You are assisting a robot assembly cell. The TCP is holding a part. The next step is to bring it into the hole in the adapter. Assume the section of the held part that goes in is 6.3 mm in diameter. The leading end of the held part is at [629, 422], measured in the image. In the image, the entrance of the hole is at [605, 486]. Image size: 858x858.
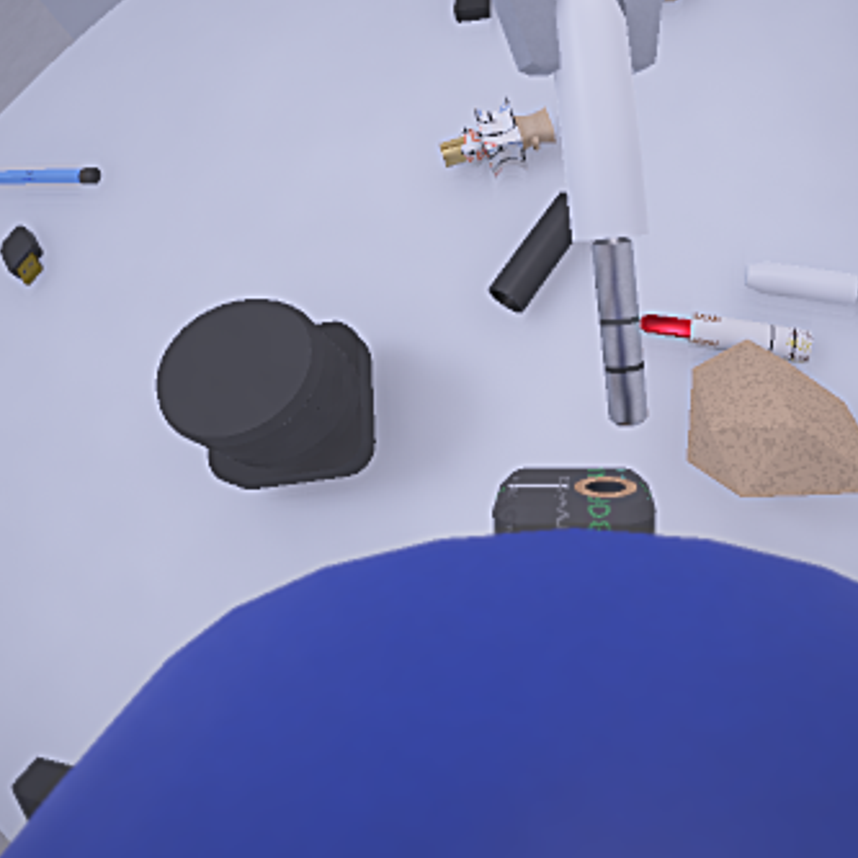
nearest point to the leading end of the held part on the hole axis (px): [606, 425]
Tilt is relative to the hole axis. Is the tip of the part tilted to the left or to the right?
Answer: The tip is tilted to the right.
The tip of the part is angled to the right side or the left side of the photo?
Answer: It is angled to the right side.
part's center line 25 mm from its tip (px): [614, 268]
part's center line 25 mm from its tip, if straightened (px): [631, 267]
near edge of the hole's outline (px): [605, 493]
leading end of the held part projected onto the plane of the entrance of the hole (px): [627, 483]
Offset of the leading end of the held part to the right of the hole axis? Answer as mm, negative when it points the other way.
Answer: 4
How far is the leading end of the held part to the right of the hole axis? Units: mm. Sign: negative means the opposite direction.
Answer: 4
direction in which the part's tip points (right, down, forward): [0.11, 0.94, 0.33]
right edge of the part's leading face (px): [642, 421]
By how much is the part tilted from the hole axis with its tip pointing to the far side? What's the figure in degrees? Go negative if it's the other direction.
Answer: 3
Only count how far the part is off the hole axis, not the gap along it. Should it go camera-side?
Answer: Yes.
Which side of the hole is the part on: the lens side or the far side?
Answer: the far side
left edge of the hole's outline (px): [584, 486]
